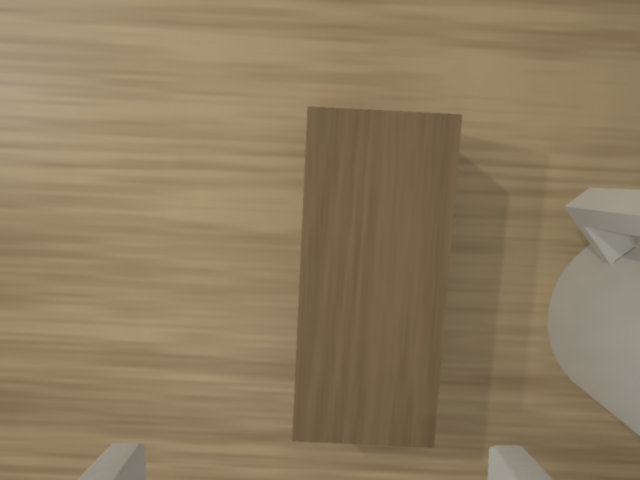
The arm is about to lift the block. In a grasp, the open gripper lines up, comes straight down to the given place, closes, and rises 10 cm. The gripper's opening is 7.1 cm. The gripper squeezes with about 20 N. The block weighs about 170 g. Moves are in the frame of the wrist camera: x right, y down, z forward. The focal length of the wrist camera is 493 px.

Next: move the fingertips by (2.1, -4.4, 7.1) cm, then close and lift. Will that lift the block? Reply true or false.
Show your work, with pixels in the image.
Open fingertips: (277, 249) and (479, 250)
Their height above the table: 4.1 cm
Way in: clear.
The fingers overlap it by 0.5 cm from their tips.
Width at the pads: 5.1 cm
Once gripped, the pads press on it head-on.
Weight: about 170 g
Center of mass: (367, 272), 1.1 cm horizontally from the middle of where it's gripped
The pads can hold that.
Answer: true

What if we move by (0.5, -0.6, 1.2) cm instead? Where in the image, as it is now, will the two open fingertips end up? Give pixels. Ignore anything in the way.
(184, 416) and (490, 418)

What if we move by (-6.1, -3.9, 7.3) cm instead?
(48, 261) and (247, 262)

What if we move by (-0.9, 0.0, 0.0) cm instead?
(101, 466) and (444, 468)
